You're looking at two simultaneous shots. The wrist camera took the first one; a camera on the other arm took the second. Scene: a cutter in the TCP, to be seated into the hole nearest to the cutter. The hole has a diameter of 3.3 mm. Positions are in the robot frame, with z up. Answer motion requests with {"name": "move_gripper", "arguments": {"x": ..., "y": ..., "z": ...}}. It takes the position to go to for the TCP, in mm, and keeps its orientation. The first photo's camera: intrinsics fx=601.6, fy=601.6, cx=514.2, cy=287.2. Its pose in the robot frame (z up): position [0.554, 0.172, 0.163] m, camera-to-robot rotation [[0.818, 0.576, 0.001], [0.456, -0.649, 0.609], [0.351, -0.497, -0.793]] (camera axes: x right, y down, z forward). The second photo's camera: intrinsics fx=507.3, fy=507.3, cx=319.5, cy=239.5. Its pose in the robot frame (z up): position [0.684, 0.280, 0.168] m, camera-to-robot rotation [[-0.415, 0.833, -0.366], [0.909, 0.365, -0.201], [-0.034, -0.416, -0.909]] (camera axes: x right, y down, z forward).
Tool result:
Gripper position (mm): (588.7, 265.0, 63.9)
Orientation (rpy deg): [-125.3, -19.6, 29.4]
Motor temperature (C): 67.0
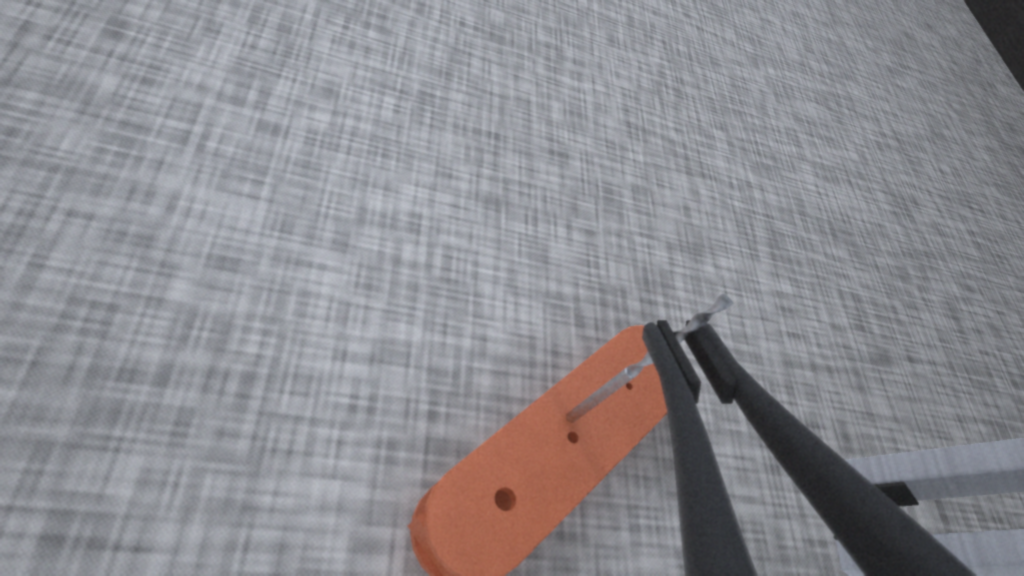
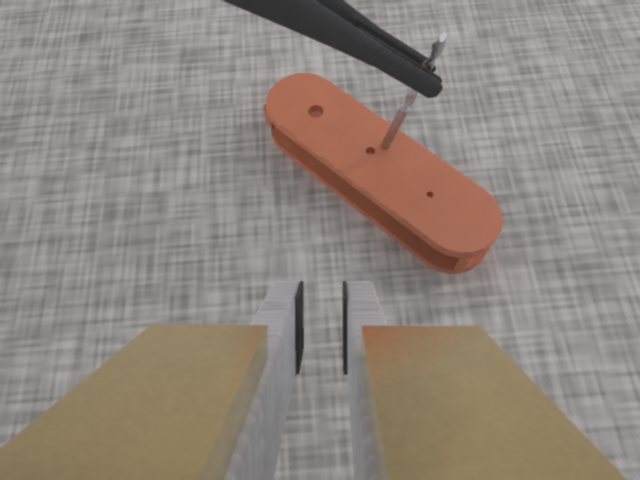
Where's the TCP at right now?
(588.7, 265.0, 63.9)

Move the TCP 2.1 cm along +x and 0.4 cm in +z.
{"name": "move_gripper", "arguments": {"x": 609.7, "y": 265.0, "z": 67.9}}

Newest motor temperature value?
67.0 C
